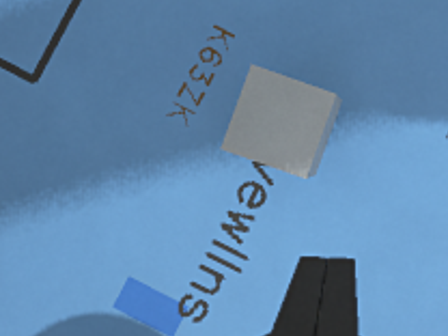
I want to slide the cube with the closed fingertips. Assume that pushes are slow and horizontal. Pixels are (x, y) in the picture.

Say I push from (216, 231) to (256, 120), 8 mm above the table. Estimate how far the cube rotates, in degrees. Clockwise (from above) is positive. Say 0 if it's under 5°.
35
